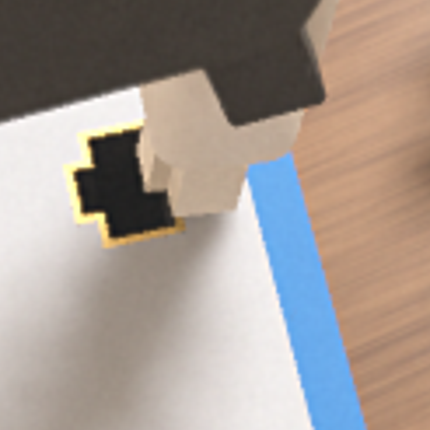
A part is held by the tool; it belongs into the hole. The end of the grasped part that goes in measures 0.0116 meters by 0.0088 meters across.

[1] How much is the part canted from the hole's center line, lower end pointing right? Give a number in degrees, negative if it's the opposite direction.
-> -9

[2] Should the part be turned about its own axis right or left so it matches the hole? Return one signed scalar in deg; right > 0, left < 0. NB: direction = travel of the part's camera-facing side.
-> 2
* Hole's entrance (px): (131, 181)
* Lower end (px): (193, 166)
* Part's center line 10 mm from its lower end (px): (206, 117)
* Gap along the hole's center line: 1 mm
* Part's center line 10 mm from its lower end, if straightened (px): (191, 121)
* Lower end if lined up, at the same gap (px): (130, 178)
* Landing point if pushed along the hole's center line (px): (193, 169)
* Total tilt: 9 degrees
